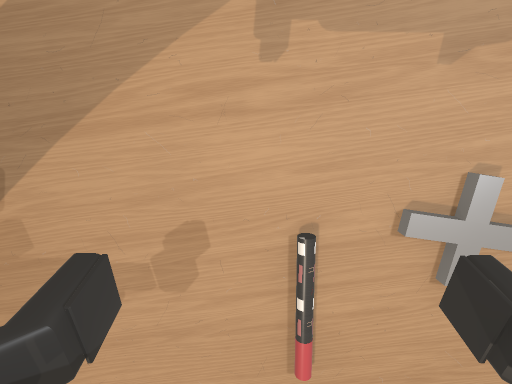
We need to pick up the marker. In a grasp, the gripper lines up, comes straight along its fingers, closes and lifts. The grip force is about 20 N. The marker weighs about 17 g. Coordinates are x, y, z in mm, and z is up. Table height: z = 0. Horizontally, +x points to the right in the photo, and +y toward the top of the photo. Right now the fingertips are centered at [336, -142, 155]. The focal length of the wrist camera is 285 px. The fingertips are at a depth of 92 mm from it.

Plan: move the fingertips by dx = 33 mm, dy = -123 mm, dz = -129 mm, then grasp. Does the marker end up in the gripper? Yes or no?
No

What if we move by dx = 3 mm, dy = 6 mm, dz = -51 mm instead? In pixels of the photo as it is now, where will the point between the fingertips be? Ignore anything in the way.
[278, 217]

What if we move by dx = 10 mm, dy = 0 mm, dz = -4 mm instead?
[312, 275]
